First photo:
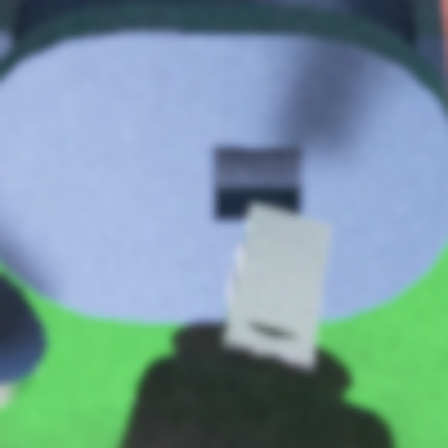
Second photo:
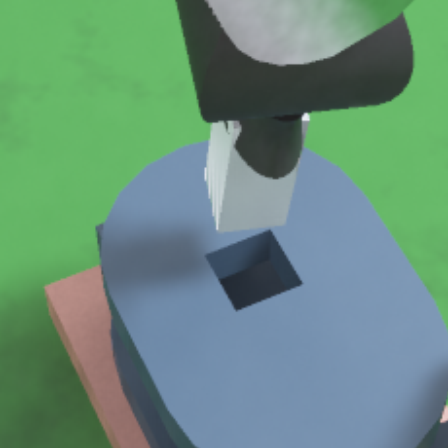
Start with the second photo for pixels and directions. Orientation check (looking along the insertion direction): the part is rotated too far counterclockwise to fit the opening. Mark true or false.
False
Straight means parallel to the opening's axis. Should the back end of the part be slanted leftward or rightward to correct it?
It should be slanted leftward.
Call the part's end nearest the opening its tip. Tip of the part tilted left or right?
Left
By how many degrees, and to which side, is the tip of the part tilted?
5° to the left
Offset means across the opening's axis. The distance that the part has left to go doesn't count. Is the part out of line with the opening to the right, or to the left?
left
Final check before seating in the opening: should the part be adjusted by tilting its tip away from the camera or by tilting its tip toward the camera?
It should be adjusted by tilting its tip 3° toward the camera.
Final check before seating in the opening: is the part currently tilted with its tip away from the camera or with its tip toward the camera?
It is tilted with its tip 3° away from the camera.
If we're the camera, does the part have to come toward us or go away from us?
toward us
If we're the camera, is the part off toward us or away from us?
away from us
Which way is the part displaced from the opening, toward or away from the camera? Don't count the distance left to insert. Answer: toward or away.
away
